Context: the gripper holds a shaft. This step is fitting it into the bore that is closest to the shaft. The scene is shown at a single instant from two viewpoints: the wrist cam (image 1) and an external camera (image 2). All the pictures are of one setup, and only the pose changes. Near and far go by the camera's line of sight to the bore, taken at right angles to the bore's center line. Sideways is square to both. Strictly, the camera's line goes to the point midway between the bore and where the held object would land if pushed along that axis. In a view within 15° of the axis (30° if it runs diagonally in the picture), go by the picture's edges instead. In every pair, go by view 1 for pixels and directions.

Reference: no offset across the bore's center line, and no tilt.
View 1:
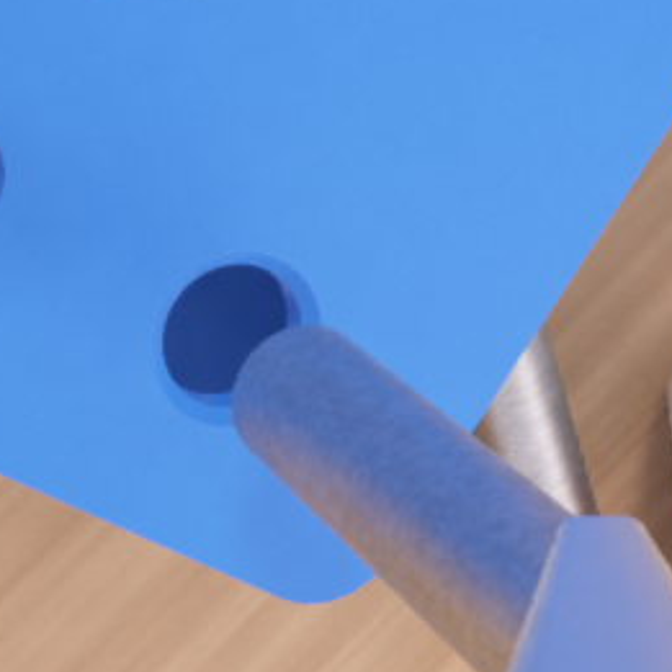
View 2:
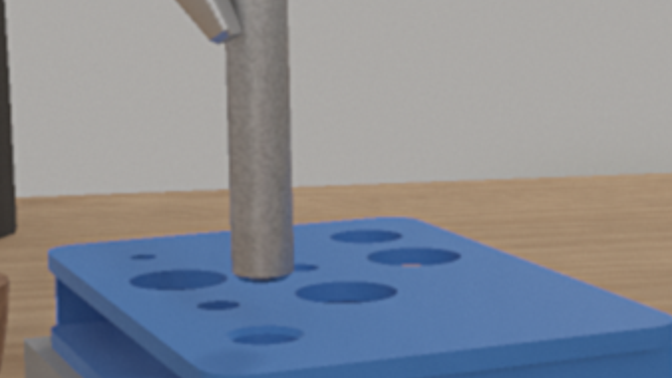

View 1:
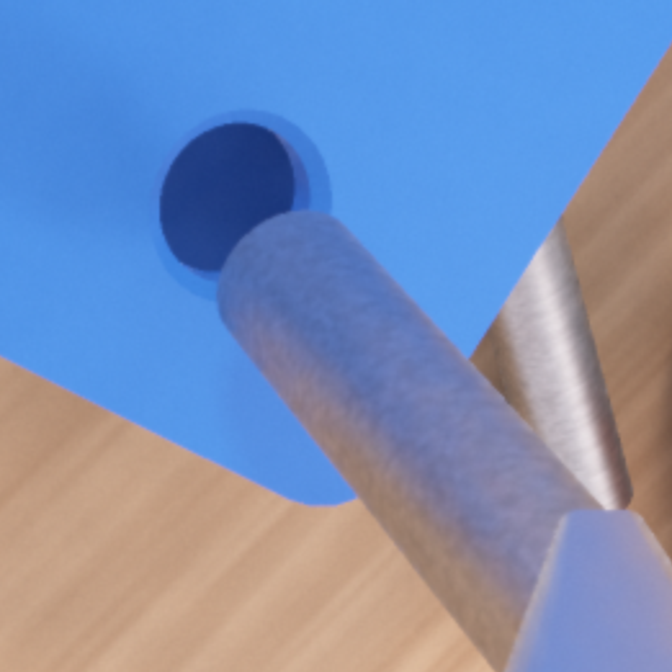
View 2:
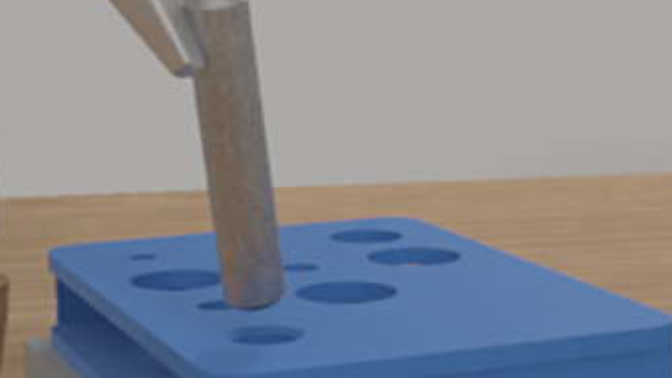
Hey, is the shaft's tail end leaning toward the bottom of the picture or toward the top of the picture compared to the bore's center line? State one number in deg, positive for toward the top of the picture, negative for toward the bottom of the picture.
-12.4

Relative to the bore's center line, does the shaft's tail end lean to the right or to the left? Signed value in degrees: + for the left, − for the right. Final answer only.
-0.8

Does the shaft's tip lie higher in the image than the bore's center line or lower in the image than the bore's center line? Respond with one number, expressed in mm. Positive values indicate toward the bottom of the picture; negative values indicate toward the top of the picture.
3.5
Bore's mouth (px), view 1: [242, 209]

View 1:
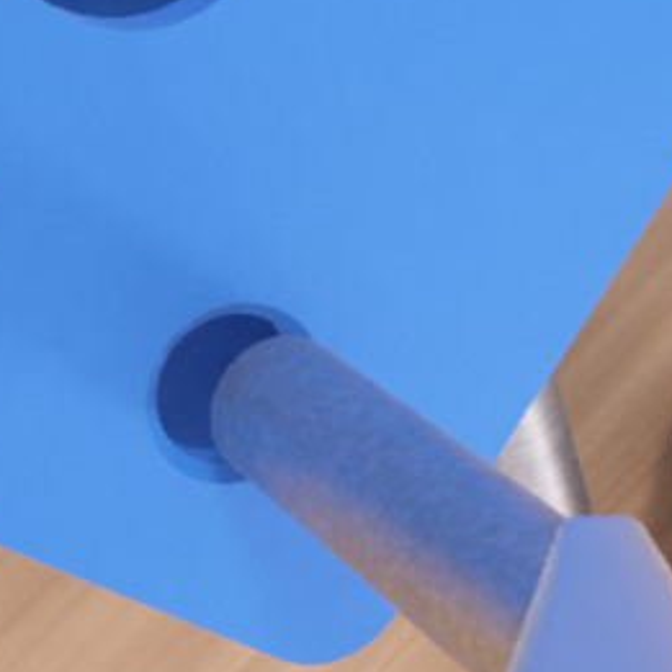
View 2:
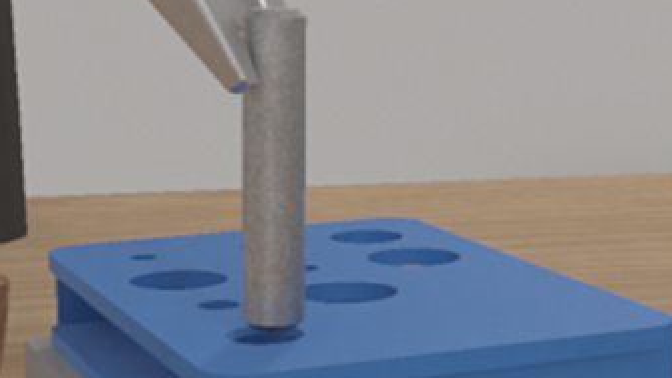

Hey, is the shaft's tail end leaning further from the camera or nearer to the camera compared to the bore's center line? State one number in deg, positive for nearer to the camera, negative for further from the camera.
-0.7

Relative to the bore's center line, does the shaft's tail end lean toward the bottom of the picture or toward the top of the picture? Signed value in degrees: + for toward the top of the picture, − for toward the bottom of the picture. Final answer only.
1.6

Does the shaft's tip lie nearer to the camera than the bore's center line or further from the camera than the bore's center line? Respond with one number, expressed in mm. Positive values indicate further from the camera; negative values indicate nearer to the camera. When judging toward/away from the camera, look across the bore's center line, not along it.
1.9

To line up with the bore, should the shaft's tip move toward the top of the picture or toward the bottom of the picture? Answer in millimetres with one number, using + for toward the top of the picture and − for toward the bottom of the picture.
-1.9
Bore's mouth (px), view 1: [237, 395]
